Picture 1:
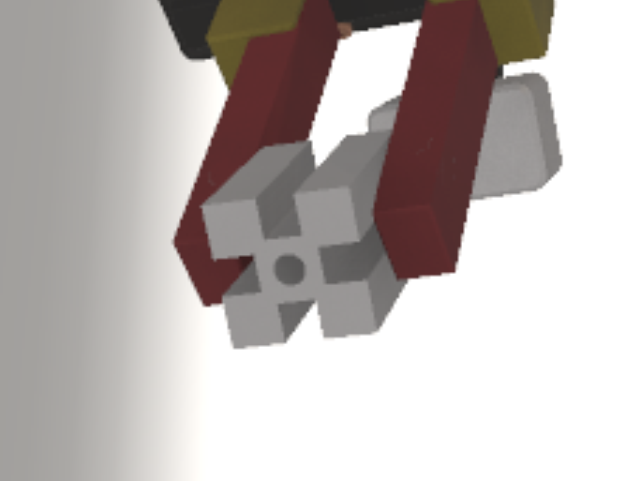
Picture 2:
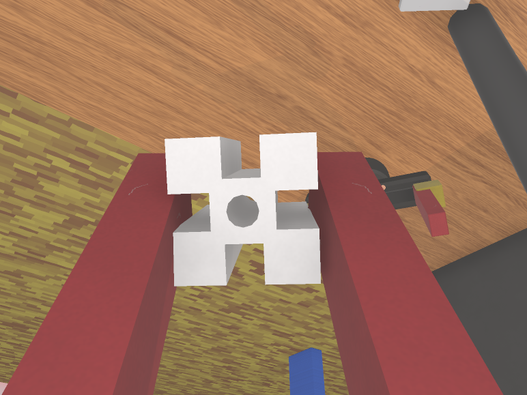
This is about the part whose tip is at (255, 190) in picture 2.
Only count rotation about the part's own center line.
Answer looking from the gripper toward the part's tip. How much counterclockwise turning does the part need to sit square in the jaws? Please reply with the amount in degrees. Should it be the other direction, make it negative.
-2
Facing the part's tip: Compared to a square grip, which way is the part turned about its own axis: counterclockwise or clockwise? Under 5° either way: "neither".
neither
